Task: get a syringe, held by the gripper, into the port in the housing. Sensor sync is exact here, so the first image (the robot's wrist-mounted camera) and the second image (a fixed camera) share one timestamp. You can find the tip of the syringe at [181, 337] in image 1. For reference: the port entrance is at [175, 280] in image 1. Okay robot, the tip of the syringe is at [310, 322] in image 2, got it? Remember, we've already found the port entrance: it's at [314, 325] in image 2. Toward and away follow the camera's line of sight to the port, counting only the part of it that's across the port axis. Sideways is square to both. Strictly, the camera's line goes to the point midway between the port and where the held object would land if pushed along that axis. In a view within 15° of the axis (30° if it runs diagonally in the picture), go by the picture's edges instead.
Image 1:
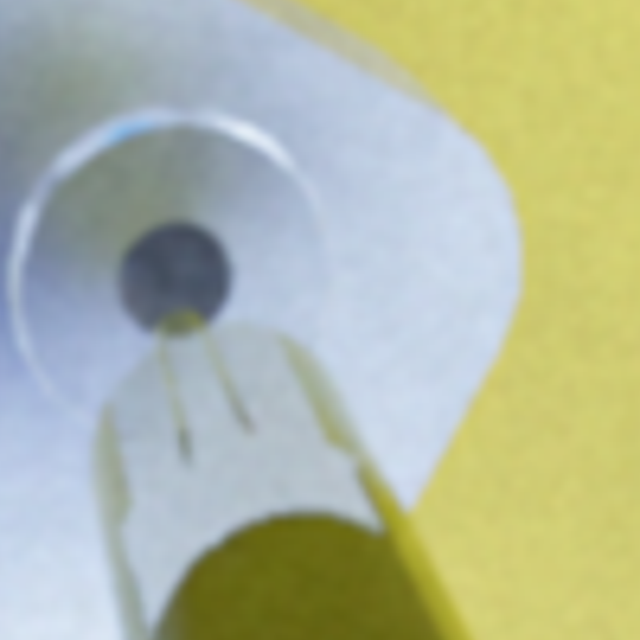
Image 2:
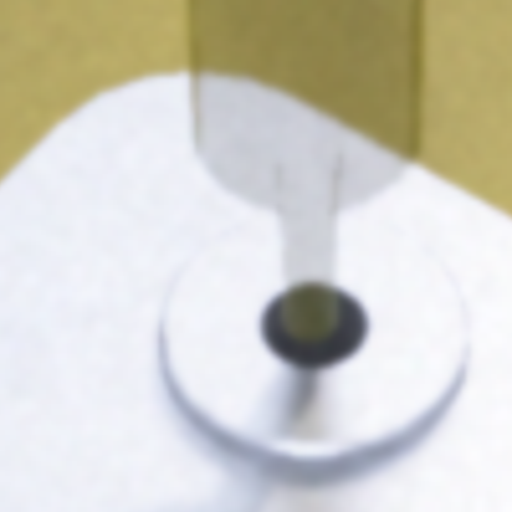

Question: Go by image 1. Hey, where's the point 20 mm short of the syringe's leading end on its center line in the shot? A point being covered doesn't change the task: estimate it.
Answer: [223, 458]
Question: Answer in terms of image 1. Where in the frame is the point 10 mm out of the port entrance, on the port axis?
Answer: [196, 333]
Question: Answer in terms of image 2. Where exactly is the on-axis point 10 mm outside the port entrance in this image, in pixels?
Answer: [314, 234]
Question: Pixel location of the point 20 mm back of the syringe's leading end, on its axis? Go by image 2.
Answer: [307, 129]
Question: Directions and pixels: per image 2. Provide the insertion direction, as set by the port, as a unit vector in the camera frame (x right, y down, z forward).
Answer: [0.00, 0.66, 0.75]
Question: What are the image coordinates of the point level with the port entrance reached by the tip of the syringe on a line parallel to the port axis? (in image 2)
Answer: [310, 353]
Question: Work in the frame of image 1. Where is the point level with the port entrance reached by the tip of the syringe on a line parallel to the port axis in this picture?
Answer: [174, 318]
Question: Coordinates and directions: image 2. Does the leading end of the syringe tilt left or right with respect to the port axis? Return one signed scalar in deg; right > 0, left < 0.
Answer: 0
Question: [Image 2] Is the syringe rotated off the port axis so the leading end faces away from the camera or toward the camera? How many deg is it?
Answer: 1 deg toward
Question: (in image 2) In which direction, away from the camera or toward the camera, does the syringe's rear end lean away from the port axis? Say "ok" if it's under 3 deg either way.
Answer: ok
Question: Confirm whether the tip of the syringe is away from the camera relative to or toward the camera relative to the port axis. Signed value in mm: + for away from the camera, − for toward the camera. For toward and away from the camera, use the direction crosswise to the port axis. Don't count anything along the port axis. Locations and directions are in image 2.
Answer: -2.5
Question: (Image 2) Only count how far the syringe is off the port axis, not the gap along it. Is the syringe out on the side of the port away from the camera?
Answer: No
